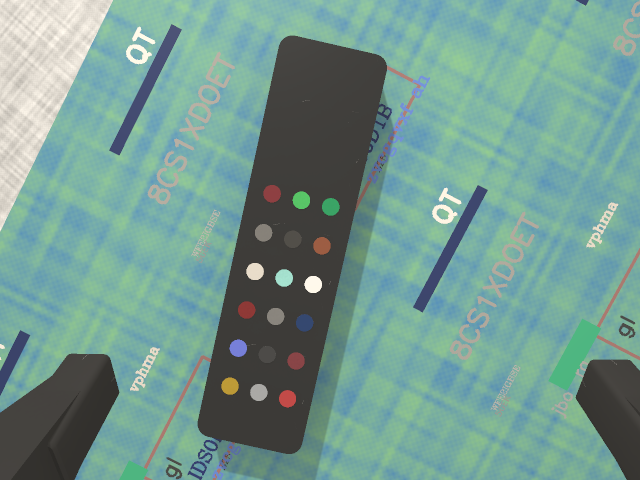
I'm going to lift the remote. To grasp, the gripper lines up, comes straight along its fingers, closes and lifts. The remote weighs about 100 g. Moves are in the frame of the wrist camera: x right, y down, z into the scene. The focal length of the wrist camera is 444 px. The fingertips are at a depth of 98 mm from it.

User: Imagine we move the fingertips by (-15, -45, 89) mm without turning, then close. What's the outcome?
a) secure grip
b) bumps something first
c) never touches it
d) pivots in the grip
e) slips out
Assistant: a

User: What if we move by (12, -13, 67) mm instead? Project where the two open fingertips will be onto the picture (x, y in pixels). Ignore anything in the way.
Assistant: (230, 285) and (505, 288)
